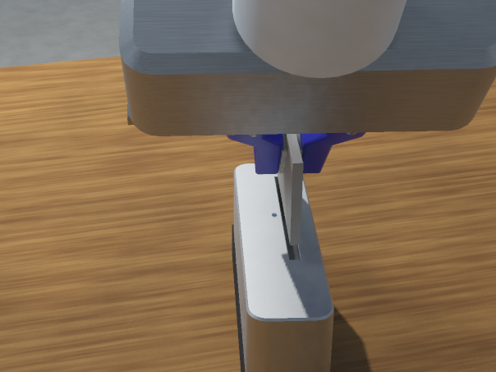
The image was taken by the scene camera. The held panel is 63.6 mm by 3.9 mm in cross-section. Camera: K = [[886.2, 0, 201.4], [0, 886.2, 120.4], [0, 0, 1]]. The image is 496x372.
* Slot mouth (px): [286, 214]
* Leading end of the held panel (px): [286, 201]
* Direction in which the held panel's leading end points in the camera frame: [0.02, 0.90, 0.44]
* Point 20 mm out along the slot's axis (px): [288, 173]
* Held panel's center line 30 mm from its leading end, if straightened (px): [288, 137]
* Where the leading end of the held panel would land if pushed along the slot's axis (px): [286, 214]
